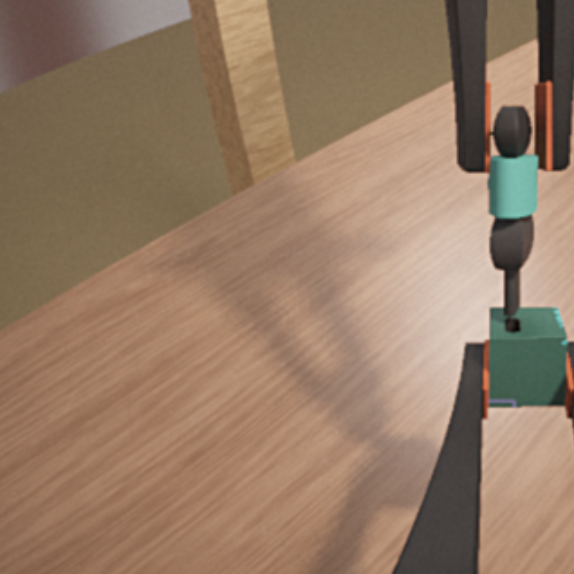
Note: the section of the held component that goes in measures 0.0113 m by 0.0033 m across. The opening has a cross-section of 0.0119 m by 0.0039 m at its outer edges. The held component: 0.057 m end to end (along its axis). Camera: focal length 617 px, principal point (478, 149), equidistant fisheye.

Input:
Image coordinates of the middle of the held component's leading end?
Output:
(512, 310)
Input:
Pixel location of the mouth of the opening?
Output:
(512, 324)
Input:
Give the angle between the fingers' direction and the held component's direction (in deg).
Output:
0 deg
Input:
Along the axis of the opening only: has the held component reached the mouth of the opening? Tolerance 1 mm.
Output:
No
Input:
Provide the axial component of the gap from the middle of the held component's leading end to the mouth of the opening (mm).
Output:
2.6 mm
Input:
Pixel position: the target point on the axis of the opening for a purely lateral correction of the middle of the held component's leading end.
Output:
(512, 316)
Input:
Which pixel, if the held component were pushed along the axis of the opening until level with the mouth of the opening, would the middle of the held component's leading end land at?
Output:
(512, 318)
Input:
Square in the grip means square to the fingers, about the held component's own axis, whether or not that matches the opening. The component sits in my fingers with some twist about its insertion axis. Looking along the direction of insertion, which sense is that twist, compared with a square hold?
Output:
Clockwise
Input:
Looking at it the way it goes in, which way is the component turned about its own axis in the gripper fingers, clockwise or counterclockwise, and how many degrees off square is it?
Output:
27° clockwise
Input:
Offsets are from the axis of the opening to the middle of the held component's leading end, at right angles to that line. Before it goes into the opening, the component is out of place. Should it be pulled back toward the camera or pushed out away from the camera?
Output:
Pulled back
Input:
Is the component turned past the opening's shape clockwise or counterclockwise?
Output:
clockwise
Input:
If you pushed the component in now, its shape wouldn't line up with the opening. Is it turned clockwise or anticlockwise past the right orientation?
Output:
It's turned clockwise past it.
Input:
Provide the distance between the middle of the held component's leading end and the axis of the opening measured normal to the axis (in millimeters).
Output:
5.0 mm
